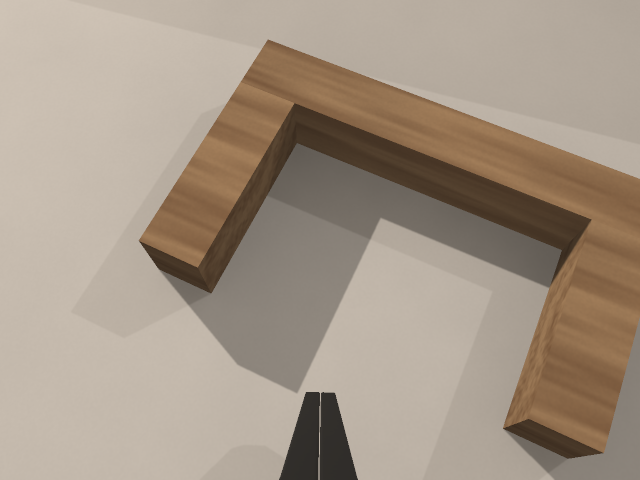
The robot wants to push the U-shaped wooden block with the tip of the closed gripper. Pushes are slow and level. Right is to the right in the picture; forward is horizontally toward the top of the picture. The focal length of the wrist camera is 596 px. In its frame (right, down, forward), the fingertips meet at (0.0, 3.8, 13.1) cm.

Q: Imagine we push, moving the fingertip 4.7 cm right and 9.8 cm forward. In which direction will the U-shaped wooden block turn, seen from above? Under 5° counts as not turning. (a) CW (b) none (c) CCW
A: b

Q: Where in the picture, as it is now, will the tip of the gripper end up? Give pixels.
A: (483, 59)

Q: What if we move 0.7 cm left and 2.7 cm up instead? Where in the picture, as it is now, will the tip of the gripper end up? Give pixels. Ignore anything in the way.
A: (280, 392)

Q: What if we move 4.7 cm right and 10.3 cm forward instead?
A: (484, 44)

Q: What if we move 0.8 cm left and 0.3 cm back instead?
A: (282, 428)
